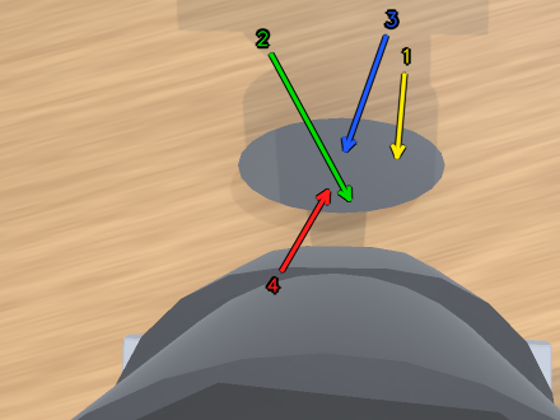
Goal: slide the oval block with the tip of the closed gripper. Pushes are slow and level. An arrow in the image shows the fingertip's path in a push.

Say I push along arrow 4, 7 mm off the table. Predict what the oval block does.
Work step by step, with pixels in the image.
The push goes from (282, 270) to (327, 191).
In the image, it goes mostly up.
The center of mass is at (341, 167).
The push's line passes through the center of mass.
Pushing up, through the center of mass, slides it with almost no turn.
Answer: It slides along with almost no turn.
